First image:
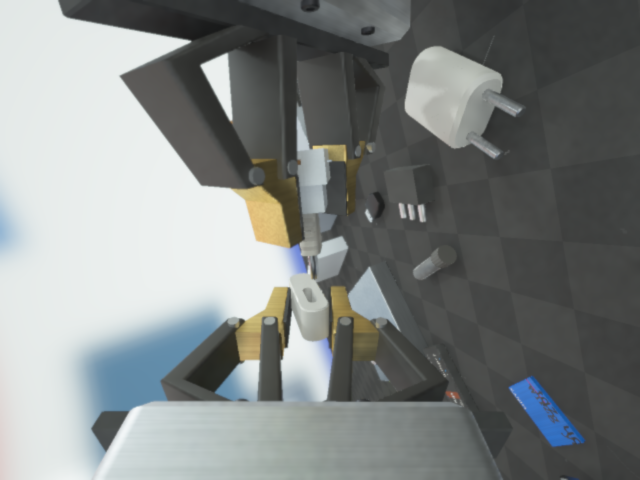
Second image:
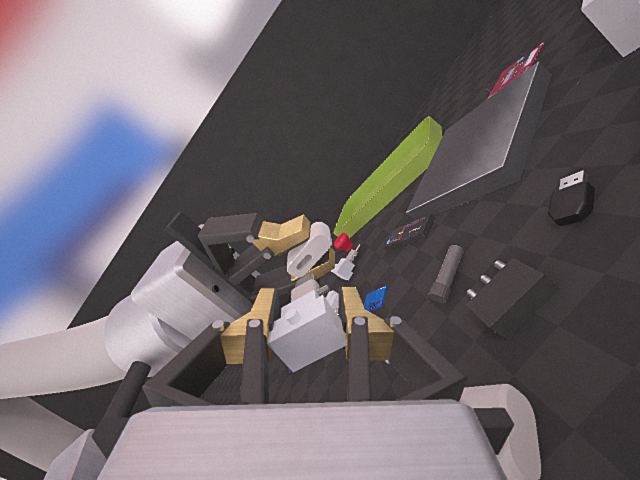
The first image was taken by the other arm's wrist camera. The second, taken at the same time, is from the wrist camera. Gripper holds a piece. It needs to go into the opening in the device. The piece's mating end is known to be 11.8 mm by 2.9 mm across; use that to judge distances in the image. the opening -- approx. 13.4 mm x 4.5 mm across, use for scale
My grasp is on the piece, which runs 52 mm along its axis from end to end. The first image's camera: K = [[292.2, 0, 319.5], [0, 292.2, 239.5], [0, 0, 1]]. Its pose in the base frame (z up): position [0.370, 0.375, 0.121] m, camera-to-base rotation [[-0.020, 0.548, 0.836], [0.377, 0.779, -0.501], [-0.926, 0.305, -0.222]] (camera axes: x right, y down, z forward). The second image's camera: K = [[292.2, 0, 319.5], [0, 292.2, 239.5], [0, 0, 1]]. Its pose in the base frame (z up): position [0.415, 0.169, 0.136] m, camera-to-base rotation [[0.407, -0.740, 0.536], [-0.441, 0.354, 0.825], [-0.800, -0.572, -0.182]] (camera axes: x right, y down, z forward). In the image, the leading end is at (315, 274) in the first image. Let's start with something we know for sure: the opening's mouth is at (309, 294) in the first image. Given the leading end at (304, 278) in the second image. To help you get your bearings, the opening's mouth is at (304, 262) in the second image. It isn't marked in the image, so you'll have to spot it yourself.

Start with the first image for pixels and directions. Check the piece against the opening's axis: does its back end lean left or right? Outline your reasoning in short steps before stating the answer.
Leading end at (315, 274)
50 mm back along its center line: (301, 157)
If it were straight, that would be at (310, 156)
The difference has a component of 8.9 px left
At about 2.59 px/mm, that's 8.9 / 2.59 = 3.4 mm
Its back end leans asin(3.4 / 50) = 4° that way, so its leading end points right
Final answer: Left
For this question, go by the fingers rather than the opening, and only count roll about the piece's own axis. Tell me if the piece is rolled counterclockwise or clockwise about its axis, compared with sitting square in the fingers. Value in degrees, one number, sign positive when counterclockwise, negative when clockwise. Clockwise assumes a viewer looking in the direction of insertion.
30
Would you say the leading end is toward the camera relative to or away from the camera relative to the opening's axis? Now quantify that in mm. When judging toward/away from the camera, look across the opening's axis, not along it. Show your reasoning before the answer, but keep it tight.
The first image: leading end at (315, 274), opening at (309, 294)
The second image: leading end at (304, 278), opening at (304, 262)
Let g be the gap along the axis, d the offset away from the first image's camera, and s the offset to the right in the first image
s ≈ 2.8 mm
In the first image it looks 8.7 mm out along the axis: 0.85 g + 0.52 d - 0.01 s = 8.7
In the second image it looks 9.4 mm out along the axis: 0.57 g - 0.51 d + 0.65 s = 9.4
Solving: g = 11.5 mm, d = -2.0 mm
Final answer: Toward, 2.0 mm
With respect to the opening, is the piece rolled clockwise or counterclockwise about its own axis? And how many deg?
Clockwise, 21°
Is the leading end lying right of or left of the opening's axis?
Right
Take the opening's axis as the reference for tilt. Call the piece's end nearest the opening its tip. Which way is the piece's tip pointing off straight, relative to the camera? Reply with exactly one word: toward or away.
toward
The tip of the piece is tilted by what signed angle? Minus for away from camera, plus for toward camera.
+5°
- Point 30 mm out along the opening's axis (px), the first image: (306, 233)
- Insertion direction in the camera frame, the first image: [0.03, 0.93, 0.36]
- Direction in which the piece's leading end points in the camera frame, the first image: [0.10, 0.95, 0.28]
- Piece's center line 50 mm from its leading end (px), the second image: (308, 340)
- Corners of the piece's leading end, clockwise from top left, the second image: (295, 281), (311, 272), (313, 275), (297, 284)
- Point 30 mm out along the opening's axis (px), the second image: (304, 295)
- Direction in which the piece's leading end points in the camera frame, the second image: [-0.08, -0.41, 0.91]
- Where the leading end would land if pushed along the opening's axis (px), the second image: (304, 267)
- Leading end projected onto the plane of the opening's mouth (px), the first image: (316, 296)
